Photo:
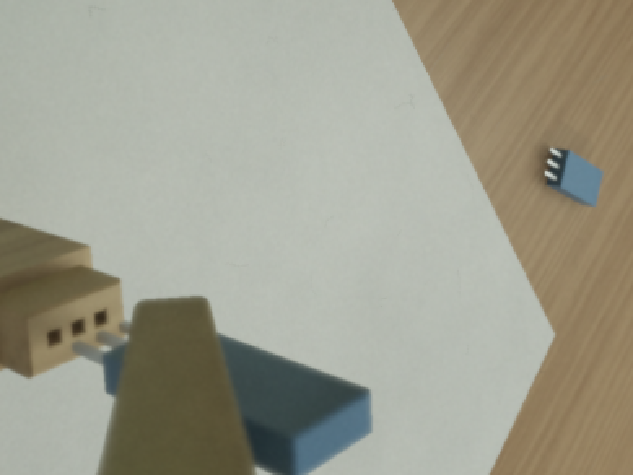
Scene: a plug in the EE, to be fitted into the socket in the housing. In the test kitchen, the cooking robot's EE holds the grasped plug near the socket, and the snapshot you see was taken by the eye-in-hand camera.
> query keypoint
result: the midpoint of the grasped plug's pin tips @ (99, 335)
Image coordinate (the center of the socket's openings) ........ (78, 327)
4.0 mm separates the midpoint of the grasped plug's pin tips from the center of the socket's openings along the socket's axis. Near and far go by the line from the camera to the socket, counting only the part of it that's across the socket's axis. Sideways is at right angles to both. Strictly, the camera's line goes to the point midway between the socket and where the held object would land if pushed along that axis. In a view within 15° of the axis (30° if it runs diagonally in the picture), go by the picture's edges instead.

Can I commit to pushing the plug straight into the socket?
Yes. It's lined up and straight, so push it straight in.
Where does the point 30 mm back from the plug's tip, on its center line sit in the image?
(296, 419)
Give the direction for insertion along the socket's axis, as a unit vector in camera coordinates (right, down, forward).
[-0.68, -0.09, 0.73]
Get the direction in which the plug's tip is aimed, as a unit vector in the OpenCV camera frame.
[-0.67, -0.10, 0.73]
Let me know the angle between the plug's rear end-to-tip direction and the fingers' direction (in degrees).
42°
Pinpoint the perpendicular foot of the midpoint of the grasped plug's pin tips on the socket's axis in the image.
(99, 336)
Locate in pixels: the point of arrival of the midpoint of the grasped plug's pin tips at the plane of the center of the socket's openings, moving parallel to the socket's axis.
(78, 327)
